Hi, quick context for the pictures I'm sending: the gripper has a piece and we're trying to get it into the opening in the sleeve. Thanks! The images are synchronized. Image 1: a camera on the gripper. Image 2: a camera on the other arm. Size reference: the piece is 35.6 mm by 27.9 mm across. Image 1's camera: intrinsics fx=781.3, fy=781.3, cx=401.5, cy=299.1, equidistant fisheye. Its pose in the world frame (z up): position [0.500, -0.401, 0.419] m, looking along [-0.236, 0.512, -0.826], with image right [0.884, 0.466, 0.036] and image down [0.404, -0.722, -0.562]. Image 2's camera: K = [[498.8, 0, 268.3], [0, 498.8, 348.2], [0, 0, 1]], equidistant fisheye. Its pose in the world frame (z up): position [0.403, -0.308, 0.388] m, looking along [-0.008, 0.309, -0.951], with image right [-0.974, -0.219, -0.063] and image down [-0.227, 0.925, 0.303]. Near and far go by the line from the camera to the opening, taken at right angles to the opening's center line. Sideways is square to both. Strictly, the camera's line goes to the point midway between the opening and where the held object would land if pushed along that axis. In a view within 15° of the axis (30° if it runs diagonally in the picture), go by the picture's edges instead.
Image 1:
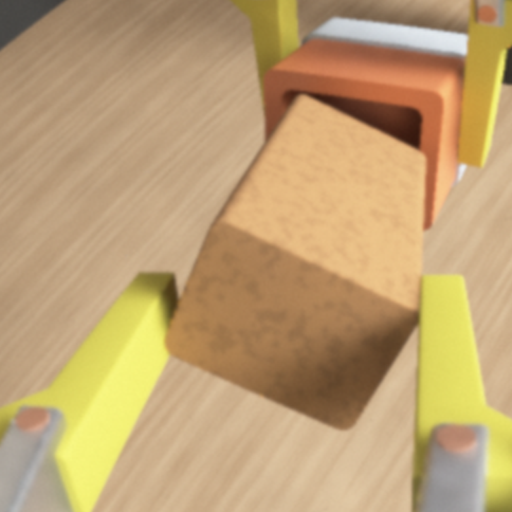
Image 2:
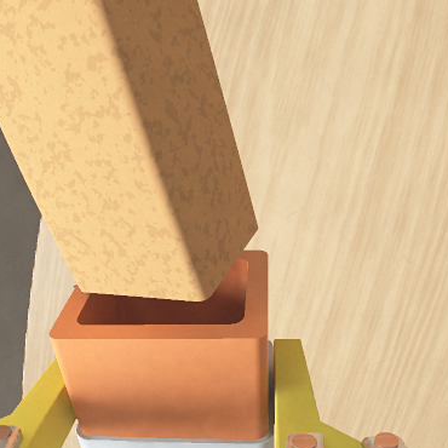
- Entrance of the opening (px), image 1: (348, 150)
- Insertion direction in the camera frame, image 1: [0.25, -0.55, 0.80]
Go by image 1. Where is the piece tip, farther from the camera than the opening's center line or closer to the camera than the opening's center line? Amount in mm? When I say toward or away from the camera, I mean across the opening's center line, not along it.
3 mm farther
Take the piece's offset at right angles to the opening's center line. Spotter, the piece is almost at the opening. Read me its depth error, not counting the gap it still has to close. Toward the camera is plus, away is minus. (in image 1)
-3 mm
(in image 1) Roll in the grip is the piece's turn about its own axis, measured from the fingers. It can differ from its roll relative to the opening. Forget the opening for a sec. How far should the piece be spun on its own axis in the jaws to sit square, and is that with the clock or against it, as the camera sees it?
28 degrees against the clock
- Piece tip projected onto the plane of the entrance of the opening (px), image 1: (346, 161)
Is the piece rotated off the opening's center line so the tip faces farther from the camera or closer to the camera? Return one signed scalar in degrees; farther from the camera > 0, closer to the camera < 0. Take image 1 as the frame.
12
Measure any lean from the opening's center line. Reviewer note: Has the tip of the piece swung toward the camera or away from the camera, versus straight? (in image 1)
The tip has swung 12° away from the camera.
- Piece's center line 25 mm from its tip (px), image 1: (325, 210)
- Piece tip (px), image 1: (338, 171)
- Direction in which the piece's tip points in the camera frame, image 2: [0.21, 0.70, 0.68]
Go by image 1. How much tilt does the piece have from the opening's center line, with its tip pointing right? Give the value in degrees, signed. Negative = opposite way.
-7
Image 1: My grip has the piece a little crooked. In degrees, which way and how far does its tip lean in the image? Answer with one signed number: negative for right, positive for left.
7°
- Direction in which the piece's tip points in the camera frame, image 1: [0.04, -0.49, 0.87]
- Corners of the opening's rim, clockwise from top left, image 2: (108, 261), (248, 258), (243, 324), (73, 325)
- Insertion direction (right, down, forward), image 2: [0.00, 0.79, 0.61]
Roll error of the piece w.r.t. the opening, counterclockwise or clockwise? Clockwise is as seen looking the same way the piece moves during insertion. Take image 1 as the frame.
Clockwise
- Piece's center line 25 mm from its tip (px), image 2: (129, 159)
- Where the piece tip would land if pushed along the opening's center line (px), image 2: (170, 281)
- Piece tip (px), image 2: (167, 258)
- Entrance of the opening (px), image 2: (166, 288)
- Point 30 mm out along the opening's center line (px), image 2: (152, 161)
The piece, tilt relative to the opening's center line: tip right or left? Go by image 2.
Right
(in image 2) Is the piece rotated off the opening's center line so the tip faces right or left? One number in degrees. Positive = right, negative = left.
13
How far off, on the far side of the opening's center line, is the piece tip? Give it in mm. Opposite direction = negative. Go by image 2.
3
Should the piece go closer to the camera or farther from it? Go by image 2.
Closer
